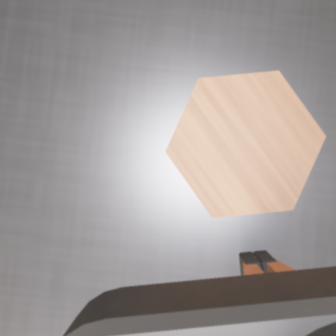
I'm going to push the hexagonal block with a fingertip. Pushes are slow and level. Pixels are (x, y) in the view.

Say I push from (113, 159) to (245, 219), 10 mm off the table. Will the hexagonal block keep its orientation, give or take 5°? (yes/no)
no
